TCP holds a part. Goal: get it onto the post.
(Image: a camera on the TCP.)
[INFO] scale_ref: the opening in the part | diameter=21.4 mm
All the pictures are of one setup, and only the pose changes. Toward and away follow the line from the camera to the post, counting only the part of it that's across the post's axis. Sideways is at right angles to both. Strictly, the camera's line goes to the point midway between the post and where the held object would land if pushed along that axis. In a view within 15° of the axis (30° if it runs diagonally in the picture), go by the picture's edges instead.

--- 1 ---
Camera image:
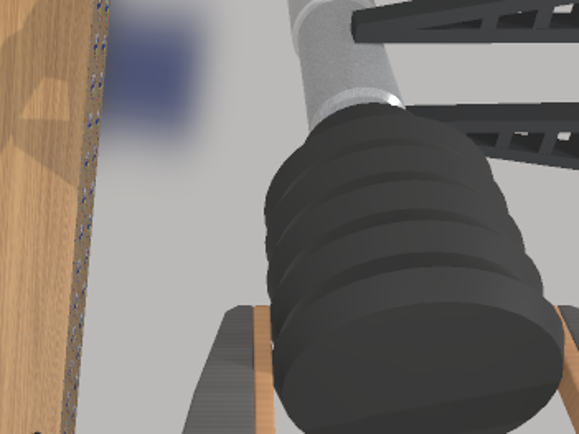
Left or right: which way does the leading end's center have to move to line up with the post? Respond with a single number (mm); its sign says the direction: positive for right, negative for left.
0.0

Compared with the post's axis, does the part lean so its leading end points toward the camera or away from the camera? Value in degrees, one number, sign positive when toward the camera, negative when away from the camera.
0.0

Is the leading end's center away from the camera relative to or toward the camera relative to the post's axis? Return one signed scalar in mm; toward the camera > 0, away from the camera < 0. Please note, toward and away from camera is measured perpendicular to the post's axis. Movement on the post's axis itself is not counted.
0.0

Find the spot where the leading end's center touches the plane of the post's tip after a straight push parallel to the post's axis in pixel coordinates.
(359, 133)

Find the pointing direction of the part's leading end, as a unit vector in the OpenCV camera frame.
[0.00, -0.66, 0.75]

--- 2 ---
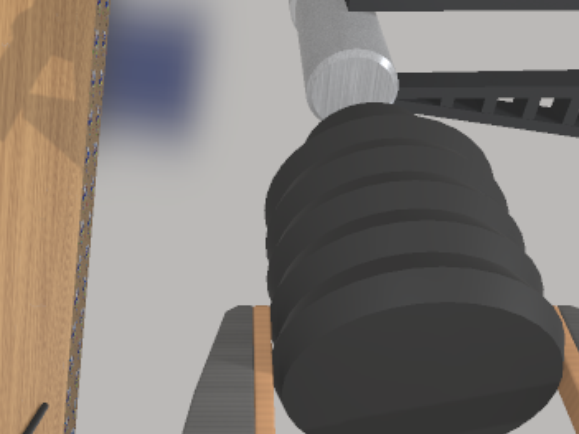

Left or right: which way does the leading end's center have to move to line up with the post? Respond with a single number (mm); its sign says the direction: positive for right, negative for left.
0.3

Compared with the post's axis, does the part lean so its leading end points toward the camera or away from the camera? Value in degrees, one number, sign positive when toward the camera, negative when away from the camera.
-0.2

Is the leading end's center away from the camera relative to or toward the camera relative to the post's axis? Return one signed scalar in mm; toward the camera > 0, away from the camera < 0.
-0.7

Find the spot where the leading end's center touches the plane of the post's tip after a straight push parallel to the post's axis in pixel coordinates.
(351, 96)

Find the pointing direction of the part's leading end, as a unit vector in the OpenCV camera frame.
[0.00, -0.66, 0.75]

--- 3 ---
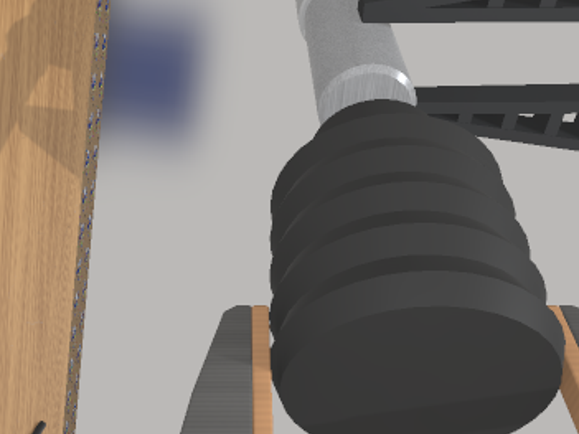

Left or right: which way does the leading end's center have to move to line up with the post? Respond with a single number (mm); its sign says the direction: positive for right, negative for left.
0.7

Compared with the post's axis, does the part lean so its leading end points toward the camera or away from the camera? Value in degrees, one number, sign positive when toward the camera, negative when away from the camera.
0.6

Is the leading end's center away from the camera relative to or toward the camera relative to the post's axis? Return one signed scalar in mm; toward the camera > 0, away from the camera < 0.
-1.9

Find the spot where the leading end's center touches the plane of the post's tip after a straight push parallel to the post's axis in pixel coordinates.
(366, 119)

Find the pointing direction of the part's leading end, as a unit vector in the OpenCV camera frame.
[0.04, -0.68, 0.73]

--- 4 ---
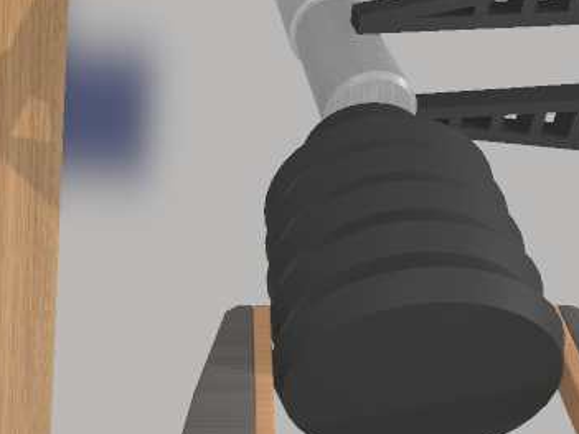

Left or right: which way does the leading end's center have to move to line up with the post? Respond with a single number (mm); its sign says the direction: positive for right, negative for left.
4.3

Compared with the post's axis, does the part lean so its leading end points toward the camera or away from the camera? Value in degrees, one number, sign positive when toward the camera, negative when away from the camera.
0.2

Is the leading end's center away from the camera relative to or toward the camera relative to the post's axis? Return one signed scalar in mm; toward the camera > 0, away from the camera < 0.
2.1

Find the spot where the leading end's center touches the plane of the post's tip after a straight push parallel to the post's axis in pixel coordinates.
(348, 117)

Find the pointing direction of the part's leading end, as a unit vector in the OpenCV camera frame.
[0.00, -0.66, 0.75]

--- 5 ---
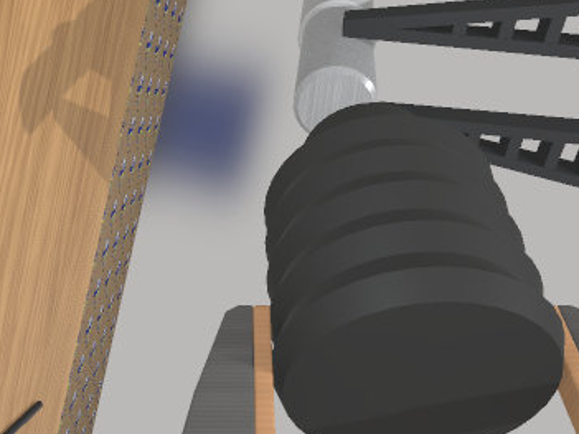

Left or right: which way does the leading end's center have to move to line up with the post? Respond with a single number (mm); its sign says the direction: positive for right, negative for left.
-6.1

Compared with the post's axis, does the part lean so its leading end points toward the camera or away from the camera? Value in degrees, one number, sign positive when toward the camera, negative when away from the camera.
6.0

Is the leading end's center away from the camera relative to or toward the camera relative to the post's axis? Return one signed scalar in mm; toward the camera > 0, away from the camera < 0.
4.8

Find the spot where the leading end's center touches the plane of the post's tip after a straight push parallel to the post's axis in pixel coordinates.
(361, 88)

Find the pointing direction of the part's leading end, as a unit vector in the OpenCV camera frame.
[0.00, -0.66, 0.75]

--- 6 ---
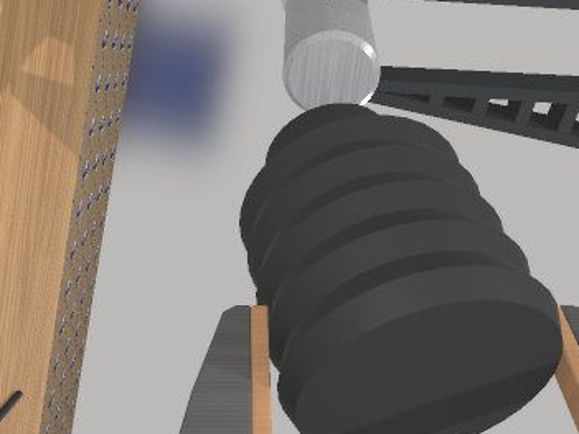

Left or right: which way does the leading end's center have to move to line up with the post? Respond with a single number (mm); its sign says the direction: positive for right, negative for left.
1.5

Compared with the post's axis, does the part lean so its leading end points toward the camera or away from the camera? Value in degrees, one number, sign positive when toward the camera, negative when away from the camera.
3.2

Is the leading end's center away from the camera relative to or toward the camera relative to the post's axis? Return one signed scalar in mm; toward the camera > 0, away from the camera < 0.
-6.6

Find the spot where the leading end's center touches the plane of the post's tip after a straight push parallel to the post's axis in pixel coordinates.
(325, 106)

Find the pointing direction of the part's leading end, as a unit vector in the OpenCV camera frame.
[-0.16, -0.66, 0.74]

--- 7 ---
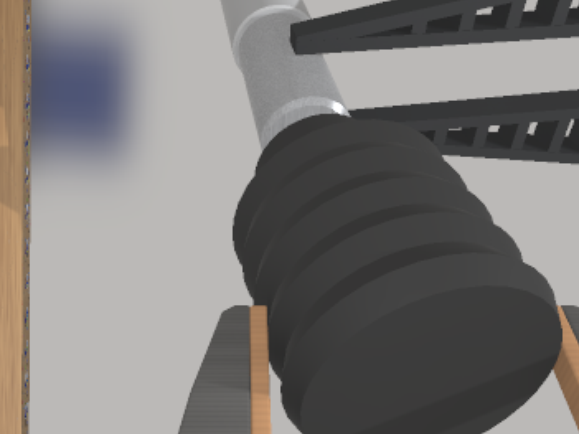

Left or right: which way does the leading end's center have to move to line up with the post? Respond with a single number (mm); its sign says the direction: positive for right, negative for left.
0.3

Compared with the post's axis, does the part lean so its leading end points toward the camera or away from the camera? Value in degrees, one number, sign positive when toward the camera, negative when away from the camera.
-0.9

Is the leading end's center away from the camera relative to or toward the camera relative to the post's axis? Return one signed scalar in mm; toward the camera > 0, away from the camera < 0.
2.2

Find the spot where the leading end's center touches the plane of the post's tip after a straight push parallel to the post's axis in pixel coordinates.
(304, 133)

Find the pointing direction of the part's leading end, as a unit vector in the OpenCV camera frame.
[-0.21, -0.60, 0.77]
